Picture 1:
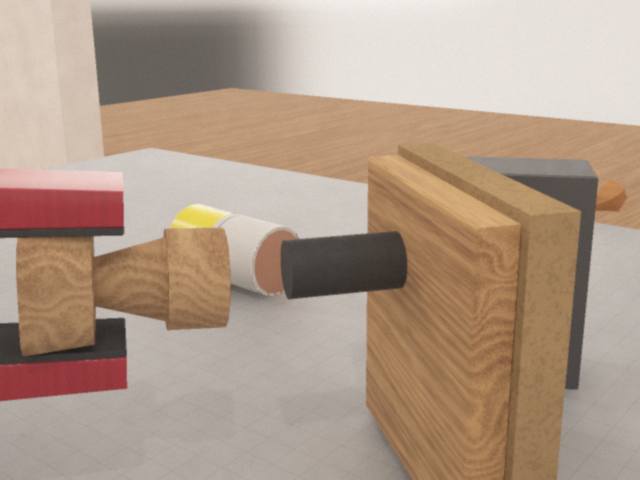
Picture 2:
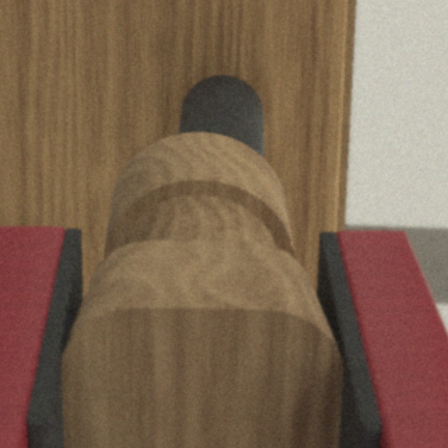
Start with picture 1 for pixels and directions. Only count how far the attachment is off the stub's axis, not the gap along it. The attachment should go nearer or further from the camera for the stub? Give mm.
Nearer, 5.4 mm.
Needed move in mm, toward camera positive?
5.4 mm
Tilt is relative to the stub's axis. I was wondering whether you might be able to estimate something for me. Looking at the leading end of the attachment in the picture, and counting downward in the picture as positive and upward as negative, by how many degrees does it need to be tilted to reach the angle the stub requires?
-3°
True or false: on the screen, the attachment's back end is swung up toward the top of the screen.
True
